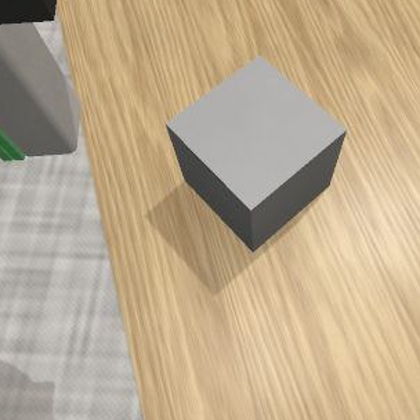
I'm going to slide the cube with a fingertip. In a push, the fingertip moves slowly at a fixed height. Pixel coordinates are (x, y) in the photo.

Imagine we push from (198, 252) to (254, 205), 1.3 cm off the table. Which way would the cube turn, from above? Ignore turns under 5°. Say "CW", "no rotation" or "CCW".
CCW
